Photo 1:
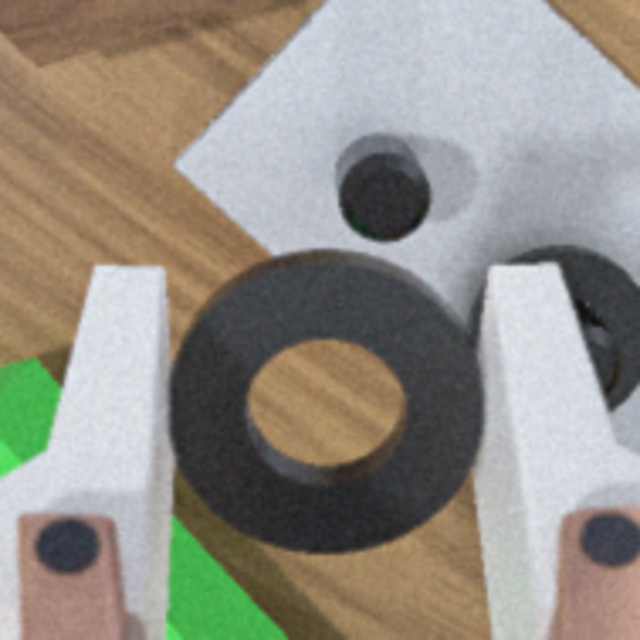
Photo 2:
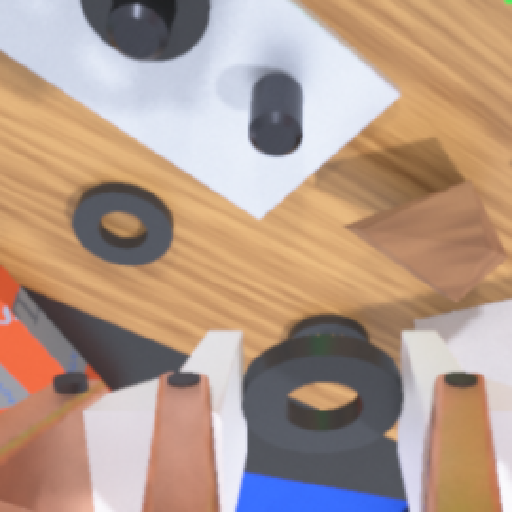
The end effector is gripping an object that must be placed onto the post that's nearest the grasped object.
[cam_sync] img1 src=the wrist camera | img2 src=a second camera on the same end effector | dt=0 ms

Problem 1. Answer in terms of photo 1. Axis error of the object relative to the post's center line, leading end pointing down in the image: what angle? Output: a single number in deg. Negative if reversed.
-2
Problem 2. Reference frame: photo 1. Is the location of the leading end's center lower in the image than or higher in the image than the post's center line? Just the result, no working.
lower
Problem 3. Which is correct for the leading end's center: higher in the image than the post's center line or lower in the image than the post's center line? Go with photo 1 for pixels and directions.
lower
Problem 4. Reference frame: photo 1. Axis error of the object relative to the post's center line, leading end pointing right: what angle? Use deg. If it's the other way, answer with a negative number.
+2
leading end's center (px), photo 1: (325, 394)
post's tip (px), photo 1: (386, 200)
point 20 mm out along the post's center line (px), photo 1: (398, 236)
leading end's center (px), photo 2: (321, 385)
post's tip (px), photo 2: (275, 139)
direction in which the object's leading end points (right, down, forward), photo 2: [-0.03, -0.78, 0.62]
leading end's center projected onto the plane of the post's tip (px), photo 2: (322, 130)
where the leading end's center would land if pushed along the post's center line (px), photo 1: (306, 219)
